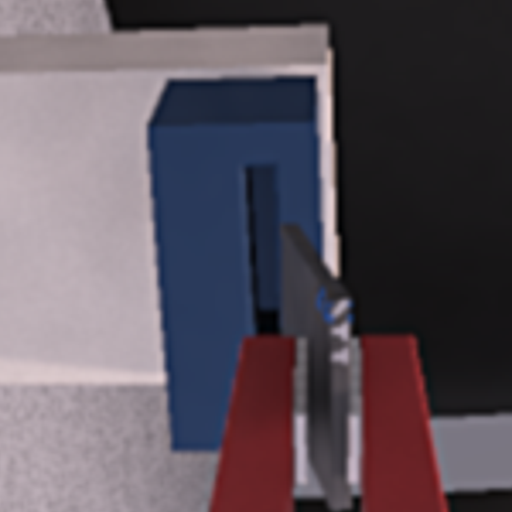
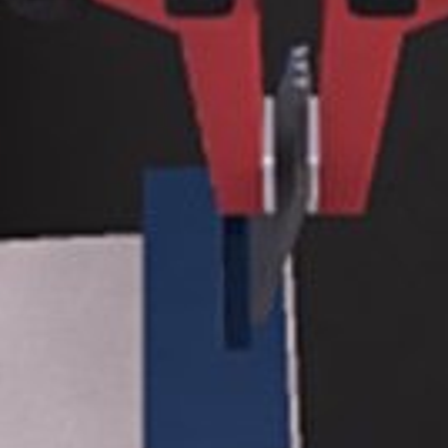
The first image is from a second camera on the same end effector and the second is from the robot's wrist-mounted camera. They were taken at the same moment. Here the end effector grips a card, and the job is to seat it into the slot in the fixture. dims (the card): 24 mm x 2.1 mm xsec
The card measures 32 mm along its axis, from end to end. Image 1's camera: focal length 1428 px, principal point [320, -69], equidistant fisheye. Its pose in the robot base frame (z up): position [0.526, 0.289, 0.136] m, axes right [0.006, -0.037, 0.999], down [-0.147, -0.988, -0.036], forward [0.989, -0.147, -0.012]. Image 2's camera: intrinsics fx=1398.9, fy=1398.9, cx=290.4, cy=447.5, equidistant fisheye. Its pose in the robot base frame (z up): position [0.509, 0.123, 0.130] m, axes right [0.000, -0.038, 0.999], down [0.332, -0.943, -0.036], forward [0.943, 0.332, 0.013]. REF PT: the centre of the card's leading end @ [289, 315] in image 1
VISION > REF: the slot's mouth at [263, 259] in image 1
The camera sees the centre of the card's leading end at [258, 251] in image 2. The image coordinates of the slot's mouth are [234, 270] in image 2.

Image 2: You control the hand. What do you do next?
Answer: Tilt the card's back end 11 degrees left and 5 degrees to the near side, pivoting on its leading end. Roll it 2 degrees counterclockwise, as seen from its back end. Move the card 3.6 mm left and 3.2 mm to the far side. Then push it straight in.
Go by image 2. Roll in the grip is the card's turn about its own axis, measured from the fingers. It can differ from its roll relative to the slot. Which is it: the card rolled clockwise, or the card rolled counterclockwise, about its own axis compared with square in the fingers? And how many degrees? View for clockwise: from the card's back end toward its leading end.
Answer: 1 degree counterclockwise
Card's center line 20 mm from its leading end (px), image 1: [319, 369]
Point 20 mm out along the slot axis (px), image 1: [255, 320]
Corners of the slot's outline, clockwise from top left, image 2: [221, 198], [244, 197], [249, 345], [224, 346]
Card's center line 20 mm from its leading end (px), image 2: [283, 171]
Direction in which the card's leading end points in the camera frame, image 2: [-0.19, 0.42, 0.89]
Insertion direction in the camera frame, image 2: [0.00, 0.33, 0.94]
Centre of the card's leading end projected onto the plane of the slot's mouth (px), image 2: [259, 287]
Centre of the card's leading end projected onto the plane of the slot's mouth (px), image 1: [292, 279]
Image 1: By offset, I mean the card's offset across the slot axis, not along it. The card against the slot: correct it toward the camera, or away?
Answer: toward the camera
